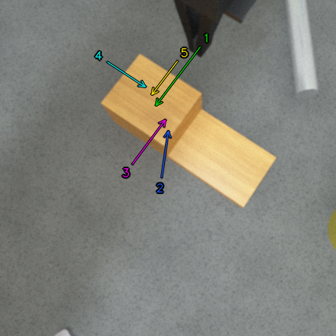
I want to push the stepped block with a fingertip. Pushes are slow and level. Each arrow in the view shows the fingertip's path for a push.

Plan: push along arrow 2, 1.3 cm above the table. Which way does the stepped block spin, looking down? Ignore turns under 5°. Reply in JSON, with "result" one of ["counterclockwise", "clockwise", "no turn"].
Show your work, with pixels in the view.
The push goes from (161, 177) to (168, 131).
In the view, it goes mostly up.
The center of mass is at (170, 120).
The push's line passes through the center of mass.
Pushing up, through the center of mass, slides it with almost no turn.
Answer: {"result": "no turn"}
